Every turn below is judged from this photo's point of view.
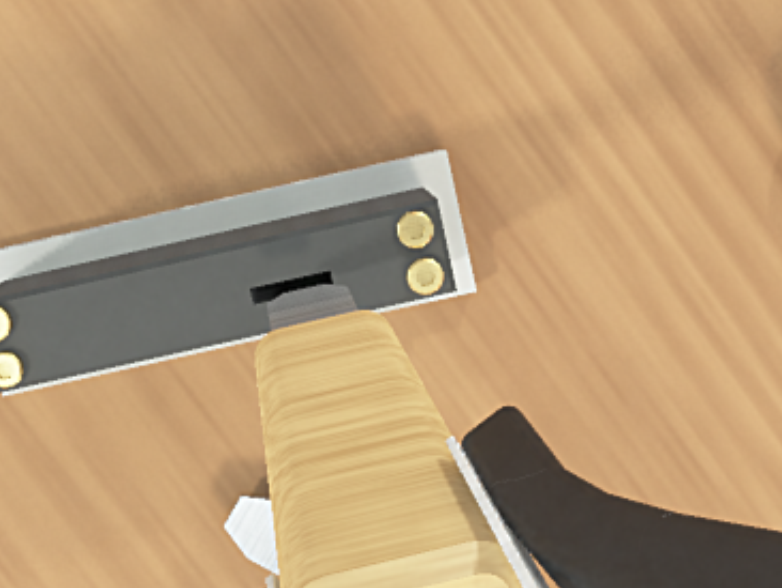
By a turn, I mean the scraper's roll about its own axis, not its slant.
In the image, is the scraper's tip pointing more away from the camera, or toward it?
Away

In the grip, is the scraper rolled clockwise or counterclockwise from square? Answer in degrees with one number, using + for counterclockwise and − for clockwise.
-26
